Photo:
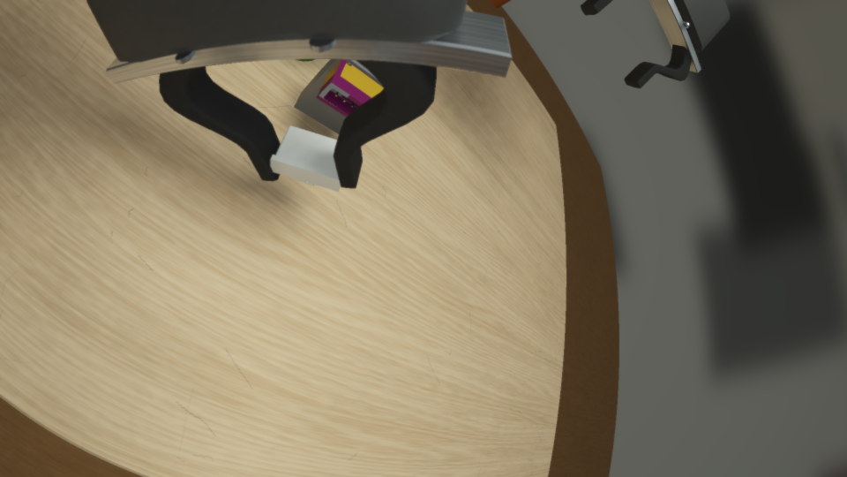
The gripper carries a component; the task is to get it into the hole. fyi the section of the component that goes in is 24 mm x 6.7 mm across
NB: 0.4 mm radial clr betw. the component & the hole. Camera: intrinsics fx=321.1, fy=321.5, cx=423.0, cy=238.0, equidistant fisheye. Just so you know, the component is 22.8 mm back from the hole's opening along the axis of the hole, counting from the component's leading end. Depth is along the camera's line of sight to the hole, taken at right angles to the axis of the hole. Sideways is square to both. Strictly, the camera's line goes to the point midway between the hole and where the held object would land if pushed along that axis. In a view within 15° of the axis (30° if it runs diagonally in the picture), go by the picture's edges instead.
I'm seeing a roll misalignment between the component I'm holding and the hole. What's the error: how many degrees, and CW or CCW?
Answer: 21.7° CCW
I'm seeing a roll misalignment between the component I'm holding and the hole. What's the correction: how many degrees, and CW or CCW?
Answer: 21.7° CW
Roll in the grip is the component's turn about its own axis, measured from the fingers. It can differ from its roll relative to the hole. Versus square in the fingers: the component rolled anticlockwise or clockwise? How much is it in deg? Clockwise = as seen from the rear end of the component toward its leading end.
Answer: 19.8° clockwise
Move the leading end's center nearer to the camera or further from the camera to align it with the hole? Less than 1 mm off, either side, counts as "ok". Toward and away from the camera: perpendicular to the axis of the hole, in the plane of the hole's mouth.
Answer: further
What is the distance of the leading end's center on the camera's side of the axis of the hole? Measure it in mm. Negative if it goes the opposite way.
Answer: +2.4
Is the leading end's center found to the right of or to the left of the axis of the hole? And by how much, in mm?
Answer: 7.8 mm left
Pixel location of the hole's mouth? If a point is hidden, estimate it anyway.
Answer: [351, 108]
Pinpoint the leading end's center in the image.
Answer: [319, 140]
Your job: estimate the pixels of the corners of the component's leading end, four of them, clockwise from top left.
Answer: [289, 124], [351, 144], [347, 155], [287, 136]
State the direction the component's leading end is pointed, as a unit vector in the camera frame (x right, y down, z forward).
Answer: [0.10, -0.89, 0.45]
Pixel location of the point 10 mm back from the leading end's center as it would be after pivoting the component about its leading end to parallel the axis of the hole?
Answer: [311, 161]
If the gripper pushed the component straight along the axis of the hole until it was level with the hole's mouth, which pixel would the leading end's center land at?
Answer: [335, 98]
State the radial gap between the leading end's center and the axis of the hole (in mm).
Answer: 8.2
